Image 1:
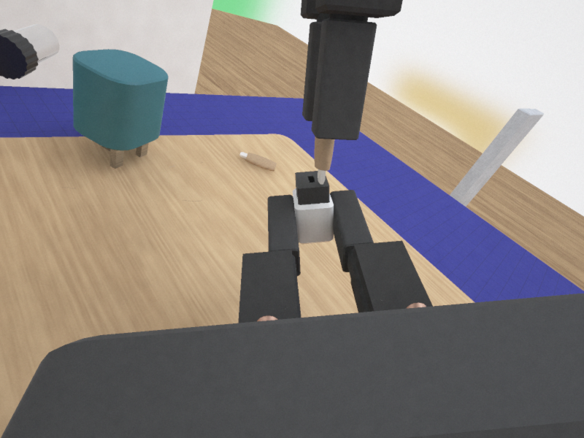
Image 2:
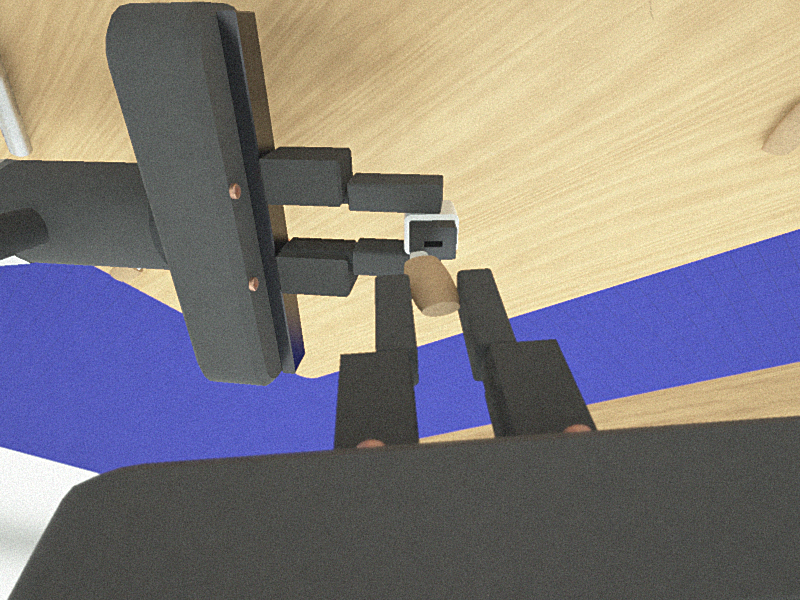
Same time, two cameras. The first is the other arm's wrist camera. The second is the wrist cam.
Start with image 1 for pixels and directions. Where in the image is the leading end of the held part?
(320, 182)

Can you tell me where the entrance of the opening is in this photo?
(311, 179)

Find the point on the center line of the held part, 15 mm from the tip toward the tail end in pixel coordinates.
(324, 141)

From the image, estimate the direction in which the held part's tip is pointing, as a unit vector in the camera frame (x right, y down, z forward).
[-0.06, 0.94, 0.33]

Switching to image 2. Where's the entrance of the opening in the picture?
(433, 244)

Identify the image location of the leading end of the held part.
(417, 253)

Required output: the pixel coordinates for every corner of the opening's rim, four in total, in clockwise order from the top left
(424, 241), (442, 241), (442, 247), (424, 247)

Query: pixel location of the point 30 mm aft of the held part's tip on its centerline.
(441, 309)

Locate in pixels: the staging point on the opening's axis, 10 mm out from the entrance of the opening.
(435, 257)

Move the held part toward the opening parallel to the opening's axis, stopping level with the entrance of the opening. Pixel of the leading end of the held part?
(417, 252)

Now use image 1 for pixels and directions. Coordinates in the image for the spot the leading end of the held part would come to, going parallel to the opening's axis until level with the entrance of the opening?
(320, 184)

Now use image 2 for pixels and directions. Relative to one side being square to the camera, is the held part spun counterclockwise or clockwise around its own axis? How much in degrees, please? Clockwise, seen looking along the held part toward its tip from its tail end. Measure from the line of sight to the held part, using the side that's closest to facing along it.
clockwise, 17.8°

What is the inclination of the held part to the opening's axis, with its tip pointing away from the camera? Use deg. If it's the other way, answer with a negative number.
-8.8

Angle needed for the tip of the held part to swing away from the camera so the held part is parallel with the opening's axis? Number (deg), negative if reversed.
8.8

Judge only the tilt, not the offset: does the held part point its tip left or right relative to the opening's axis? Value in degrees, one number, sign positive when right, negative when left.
-8.7

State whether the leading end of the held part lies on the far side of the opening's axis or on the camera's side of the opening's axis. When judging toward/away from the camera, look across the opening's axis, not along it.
far side

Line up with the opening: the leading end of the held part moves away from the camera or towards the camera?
towards

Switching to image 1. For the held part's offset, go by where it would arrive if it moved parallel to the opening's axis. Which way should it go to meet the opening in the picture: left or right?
Left

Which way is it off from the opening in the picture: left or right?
Right
